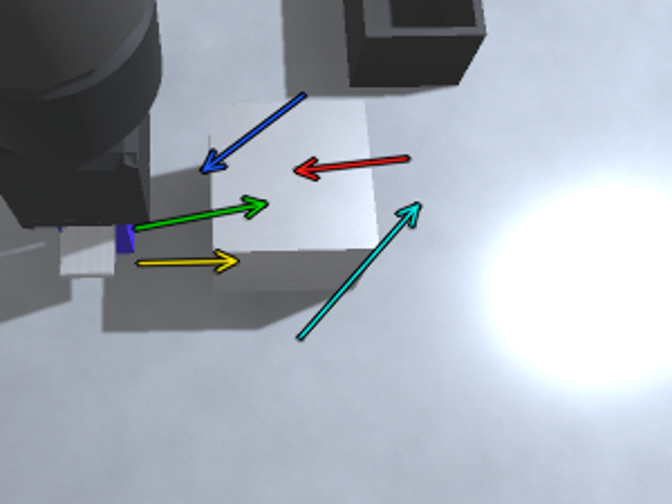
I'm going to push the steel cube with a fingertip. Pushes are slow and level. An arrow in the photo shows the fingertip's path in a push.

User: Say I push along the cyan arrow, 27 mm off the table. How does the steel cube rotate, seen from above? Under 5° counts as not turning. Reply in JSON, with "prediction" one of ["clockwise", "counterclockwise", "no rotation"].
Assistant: {"prediction": "counterclockwise"}
